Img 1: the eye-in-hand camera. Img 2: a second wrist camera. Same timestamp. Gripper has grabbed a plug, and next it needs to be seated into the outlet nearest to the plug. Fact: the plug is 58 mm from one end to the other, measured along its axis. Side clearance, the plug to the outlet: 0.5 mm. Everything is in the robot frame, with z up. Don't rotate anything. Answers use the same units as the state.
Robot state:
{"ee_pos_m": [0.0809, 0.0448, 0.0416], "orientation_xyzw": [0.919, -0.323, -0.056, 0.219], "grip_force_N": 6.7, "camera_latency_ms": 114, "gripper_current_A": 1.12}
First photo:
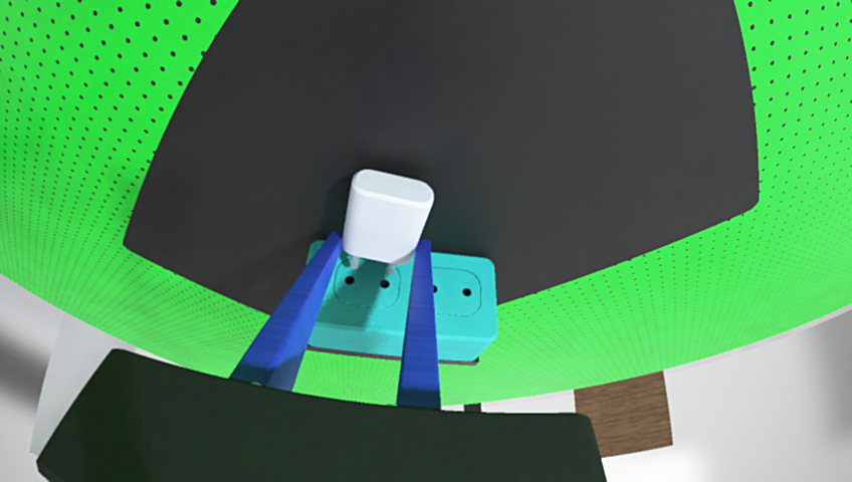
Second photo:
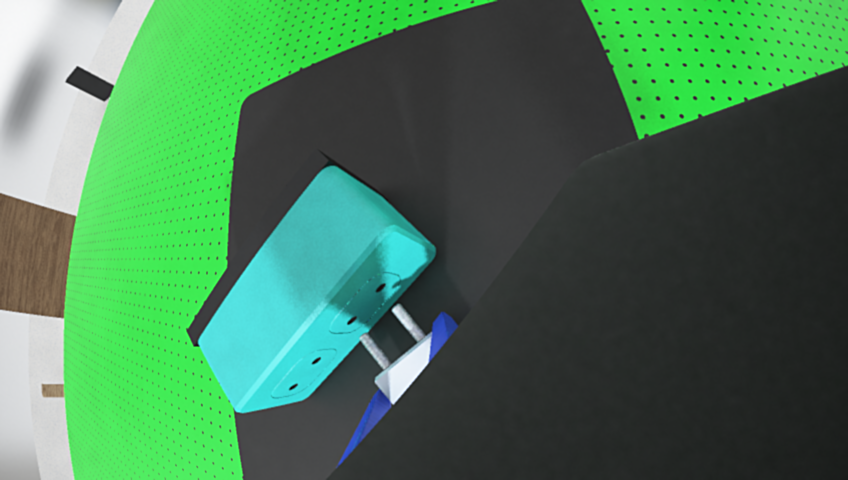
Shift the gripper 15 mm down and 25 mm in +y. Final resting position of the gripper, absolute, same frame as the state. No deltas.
[0.0809, 0.0698, 0.0266]
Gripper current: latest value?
1.12 A
